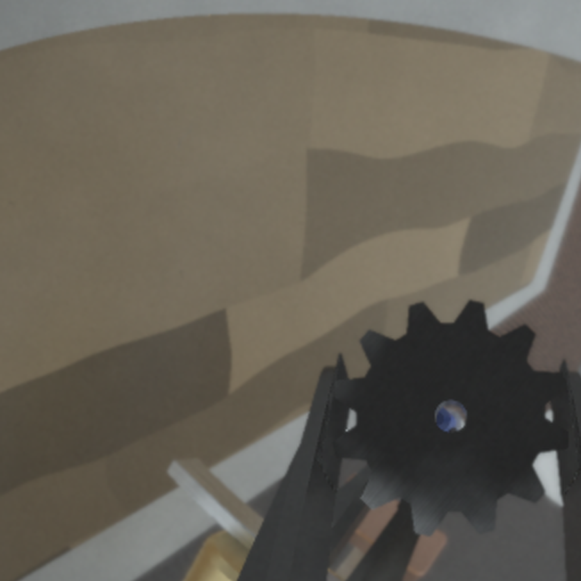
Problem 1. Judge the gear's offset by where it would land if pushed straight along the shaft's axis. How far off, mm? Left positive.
-3 mm

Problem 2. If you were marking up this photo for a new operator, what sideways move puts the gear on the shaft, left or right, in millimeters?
Left, 3 mm

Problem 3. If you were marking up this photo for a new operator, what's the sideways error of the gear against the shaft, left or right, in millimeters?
Right, 3 mm
